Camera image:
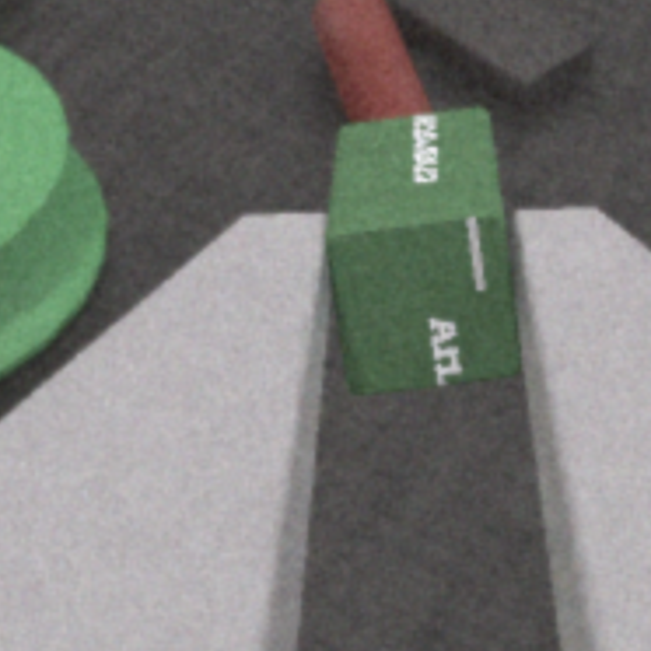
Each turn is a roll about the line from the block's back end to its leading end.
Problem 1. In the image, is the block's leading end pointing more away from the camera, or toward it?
away

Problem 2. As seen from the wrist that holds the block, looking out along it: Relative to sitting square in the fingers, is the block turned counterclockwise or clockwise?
counterclockwise

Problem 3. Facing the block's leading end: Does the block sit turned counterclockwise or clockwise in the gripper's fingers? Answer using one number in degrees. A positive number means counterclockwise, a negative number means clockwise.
-7

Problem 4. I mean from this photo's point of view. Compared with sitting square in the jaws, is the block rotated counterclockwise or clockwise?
counterclockwise
